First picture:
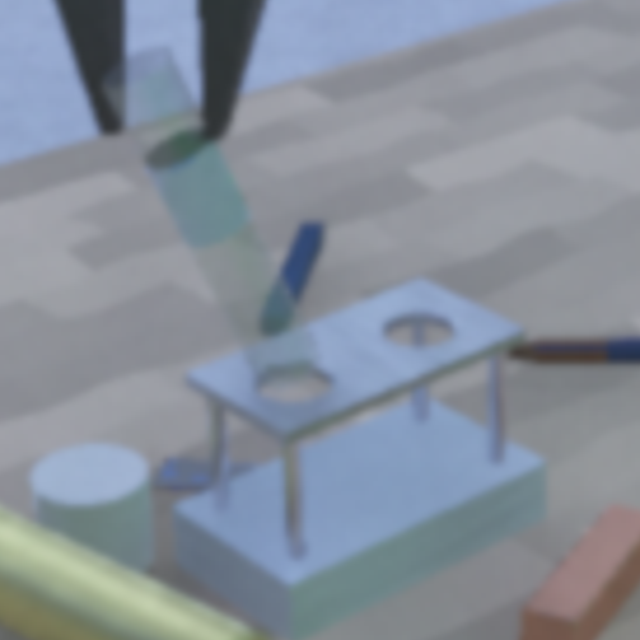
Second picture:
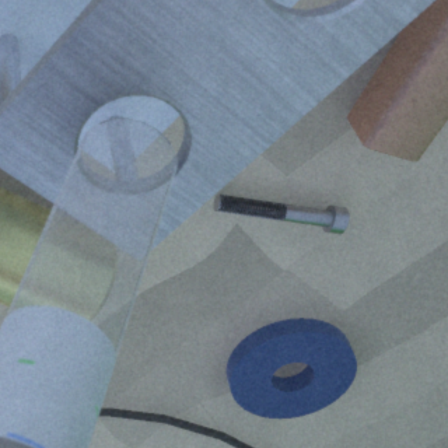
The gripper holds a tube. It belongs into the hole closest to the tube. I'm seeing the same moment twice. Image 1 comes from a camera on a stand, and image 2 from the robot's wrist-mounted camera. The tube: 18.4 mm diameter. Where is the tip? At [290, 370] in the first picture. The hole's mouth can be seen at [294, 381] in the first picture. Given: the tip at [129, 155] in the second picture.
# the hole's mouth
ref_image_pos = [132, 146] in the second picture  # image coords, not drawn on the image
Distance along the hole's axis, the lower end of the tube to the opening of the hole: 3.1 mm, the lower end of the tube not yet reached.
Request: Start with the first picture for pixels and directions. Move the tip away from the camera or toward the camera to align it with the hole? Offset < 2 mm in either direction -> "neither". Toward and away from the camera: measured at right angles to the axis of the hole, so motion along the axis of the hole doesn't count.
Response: neither
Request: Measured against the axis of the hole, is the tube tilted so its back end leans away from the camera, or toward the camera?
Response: toward
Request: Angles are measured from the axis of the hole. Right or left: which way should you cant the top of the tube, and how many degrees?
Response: Right, 21 degrees
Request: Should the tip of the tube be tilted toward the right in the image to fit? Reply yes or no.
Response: no
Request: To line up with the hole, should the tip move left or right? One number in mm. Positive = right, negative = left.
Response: +1.0
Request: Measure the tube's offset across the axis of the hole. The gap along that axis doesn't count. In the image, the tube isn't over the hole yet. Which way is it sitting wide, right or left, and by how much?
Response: Left, 1.0 mm
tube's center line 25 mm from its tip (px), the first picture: [252, 296]
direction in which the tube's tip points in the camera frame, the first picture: [0.38, 0.73, 0.56]
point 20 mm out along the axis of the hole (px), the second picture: [146, 207]
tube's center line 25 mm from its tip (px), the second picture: [94, 247]
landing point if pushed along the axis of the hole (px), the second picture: [127, 146]
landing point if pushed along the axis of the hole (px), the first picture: [290, 381]
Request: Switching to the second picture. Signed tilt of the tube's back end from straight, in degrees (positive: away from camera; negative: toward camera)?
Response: +3°
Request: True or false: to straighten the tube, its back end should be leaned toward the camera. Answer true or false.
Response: true
